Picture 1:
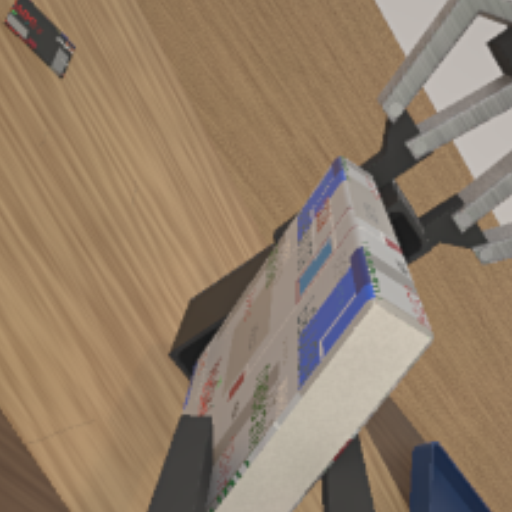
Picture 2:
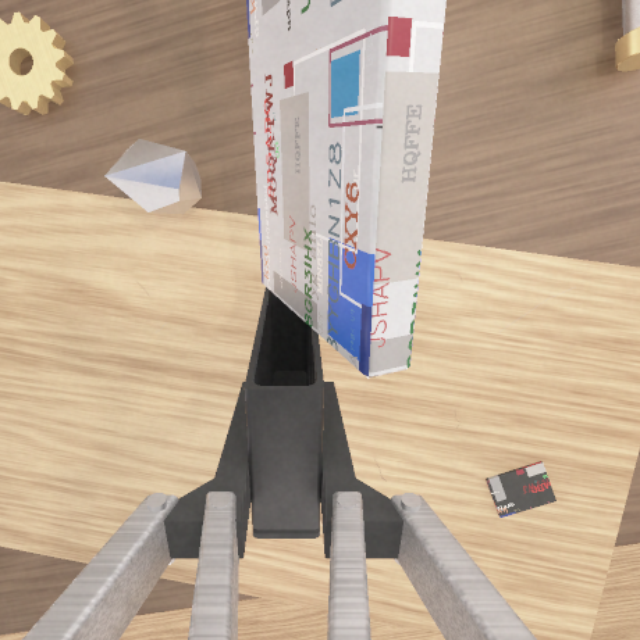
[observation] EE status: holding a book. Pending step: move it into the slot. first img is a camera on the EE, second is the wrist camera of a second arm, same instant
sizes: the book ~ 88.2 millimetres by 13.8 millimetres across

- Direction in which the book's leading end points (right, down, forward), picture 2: [0.02, 0.91, 0.41]
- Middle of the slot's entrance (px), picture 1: (295, 303)
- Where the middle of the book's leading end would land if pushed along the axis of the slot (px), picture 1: (278, 278)
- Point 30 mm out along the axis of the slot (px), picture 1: (293, 341)
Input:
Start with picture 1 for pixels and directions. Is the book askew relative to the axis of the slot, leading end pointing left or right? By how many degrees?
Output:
Left, 1 degree
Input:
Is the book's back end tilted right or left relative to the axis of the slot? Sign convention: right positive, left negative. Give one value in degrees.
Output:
1
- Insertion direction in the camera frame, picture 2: [0.00, 0.92, 0.40]
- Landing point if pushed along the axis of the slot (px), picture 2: (318, 318)
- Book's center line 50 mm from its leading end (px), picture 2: (318, 158)
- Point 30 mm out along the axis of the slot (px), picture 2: (287, 228)
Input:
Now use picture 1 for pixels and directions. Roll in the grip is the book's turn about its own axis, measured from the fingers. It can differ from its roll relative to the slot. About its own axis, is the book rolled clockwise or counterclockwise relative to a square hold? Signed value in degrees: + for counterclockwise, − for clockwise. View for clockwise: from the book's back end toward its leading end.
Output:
-31
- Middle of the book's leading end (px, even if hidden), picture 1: (278, 278)
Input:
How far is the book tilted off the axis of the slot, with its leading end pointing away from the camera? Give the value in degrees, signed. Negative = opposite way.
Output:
-1
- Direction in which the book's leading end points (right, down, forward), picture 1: [0.02, -0.43, 0.90]
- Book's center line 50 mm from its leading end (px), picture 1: (274, 345)
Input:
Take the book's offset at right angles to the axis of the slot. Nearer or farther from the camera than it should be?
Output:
nearer
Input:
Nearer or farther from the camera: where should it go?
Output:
farther
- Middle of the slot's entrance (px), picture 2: (287, 317)
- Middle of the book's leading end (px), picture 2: (318, 316)
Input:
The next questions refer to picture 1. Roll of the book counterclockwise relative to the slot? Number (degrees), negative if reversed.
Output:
21
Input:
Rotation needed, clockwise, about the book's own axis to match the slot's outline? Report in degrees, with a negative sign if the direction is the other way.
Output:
21
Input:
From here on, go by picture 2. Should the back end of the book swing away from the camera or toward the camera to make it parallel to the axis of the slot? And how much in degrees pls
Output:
0 degrees
